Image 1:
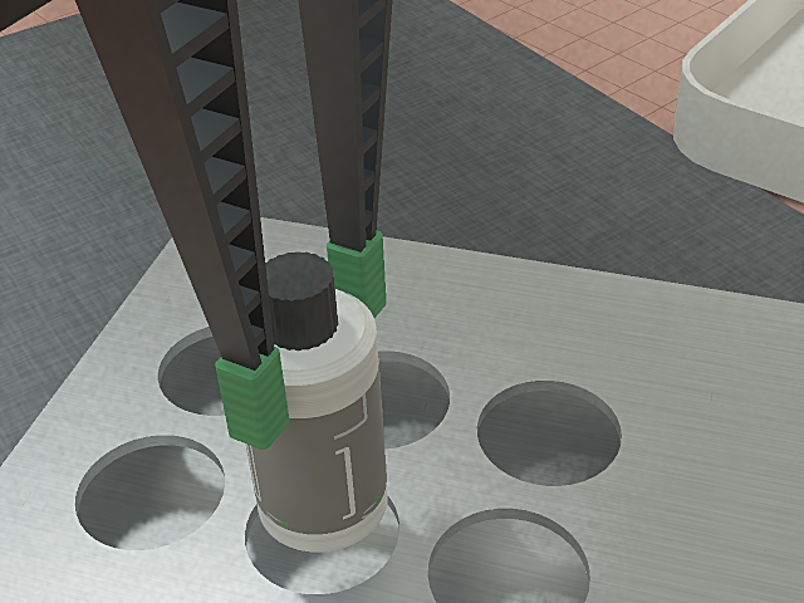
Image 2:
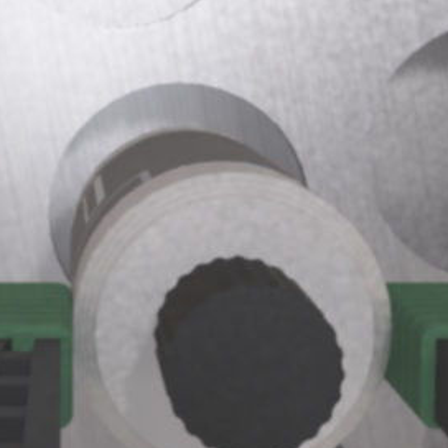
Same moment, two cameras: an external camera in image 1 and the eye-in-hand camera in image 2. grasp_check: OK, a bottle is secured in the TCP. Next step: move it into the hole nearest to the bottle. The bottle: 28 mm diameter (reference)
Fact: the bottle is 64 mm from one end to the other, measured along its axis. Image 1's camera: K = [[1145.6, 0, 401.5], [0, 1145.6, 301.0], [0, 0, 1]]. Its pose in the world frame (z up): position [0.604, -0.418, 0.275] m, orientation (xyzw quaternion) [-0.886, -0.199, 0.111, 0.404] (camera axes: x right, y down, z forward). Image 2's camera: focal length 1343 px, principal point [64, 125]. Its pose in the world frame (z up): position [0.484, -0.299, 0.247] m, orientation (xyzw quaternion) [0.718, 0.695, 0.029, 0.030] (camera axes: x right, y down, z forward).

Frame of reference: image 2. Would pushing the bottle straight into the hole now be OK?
Yes. It's lined up and straight, so slide it straight in.
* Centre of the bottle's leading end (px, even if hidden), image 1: [323, 505]
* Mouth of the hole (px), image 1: [322, 529]
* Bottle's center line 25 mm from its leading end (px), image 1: [313, 425]
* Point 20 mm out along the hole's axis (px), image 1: [314, 469]
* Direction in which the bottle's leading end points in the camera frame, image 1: [0.04, 0.76, 0.65]
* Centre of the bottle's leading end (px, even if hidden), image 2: [182, 236]
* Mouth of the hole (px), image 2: [179, 212]
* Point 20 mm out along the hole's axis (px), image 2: [193, 237]
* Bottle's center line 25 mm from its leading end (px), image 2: [202, 275]
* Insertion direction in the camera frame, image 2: [0.00, -0.08, 1.00]
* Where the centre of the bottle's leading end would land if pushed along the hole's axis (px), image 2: [175, 224]
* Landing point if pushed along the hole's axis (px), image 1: [327, 533]
